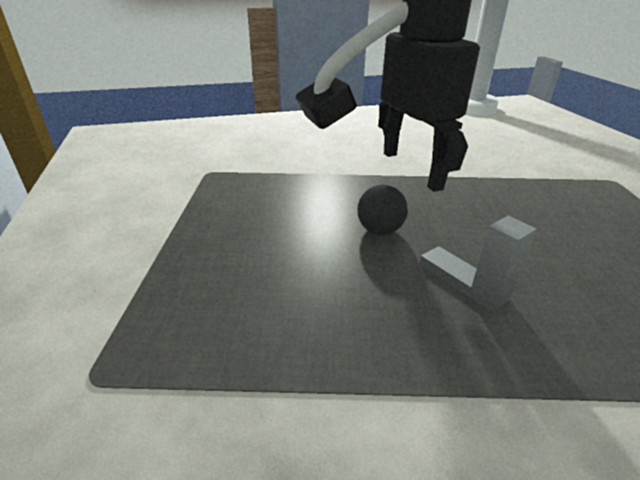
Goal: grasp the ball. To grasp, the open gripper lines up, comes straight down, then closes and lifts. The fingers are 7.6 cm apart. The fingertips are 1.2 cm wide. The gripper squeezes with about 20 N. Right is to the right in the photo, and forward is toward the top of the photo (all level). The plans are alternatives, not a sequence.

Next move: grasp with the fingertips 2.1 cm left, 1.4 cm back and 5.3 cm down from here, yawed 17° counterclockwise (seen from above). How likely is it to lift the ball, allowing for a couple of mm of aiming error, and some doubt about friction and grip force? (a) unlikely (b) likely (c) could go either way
b

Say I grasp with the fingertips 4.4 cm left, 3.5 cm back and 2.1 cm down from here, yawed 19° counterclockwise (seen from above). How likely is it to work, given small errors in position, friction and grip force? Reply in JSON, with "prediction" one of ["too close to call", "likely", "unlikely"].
{"prediction": "unlikely"}

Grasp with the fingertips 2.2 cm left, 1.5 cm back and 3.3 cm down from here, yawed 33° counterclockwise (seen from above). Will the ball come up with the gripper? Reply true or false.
true

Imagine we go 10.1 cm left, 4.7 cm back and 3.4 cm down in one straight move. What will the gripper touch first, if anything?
Nothing

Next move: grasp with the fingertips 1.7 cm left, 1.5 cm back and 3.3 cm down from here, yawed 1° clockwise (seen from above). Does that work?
Yes

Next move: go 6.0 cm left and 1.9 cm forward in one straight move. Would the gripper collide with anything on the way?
No

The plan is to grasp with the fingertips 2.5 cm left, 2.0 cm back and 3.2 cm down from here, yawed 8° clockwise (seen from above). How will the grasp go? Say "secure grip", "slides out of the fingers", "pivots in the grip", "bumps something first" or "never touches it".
secure grip

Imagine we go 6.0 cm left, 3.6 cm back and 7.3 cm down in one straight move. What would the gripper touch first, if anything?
The table
